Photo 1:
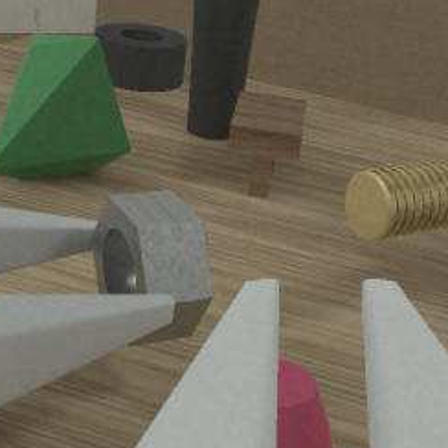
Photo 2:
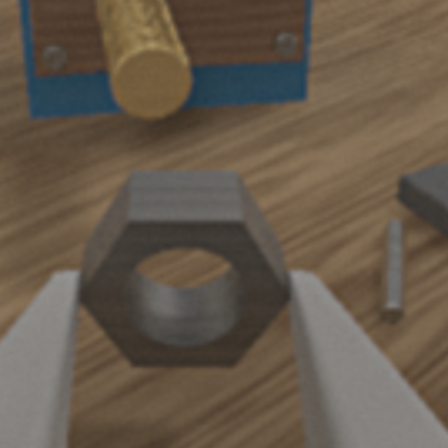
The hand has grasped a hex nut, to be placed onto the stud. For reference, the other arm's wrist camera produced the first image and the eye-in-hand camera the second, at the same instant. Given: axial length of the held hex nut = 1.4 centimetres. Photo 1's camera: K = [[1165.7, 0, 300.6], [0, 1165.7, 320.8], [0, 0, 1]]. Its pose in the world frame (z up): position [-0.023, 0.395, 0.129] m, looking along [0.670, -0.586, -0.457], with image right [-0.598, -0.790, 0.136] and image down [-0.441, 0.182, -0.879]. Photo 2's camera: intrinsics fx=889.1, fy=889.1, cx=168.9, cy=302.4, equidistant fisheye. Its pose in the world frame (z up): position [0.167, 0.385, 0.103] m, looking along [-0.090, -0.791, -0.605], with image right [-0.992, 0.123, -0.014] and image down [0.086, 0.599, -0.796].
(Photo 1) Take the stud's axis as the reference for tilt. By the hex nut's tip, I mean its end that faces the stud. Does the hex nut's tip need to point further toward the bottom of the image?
No
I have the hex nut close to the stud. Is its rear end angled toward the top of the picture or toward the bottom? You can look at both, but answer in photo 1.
Top
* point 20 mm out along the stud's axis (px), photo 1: (294, 218)
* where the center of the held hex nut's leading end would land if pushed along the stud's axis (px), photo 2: (150, 112)
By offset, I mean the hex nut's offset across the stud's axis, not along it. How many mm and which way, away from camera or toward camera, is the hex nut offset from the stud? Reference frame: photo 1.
3 mm away from the camera.
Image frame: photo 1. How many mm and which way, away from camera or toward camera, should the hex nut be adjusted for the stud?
3 mm toward the camera.
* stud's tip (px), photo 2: (152, 83)
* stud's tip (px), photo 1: (365, 206)
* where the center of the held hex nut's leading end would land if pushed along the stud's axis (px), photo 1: (360, 231)
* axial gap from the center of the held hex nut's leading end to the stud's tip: 47 mm
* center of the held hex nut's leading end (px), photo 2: (183, 243)
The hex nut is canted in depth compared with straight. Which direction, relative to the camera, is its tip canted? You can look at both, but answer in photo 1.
Toward the camera
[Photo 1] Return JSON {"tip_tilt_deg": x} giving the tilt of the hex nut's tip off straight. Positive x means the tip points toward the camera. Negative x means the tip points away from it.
{"tip_tilt_deg": 7}
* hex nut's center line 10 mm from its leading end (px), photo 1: (135, 269)
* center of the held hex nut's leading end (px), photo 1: (182, 263)
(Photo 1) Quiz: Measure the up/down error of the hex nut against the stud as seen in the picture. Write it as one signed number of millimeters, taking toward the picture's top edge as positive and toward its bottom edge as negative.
-5 mm
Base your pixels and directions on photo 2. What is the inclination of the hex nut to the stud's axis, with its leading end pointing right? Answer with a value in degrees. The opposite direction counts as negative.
+7
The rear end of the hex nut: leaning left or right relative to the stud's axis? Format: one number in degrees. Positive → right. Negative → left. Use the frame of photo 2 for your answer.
-7
